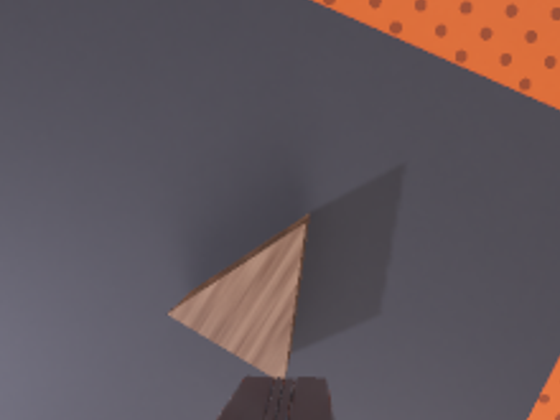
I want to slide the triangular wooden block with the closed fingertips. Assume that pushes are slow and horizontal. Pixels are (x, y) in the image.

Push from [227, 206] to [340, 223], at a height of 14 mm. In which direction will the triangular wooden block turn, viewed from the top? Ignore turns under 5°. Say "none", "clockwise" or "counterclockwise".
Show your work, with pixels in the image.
In the image, it goes mostly right.
The center of mass is at [257, 297].
The push's line passes above the center of mass.
Pushing right, above the center of mass, turns it clockwise.
Answer: clockwise
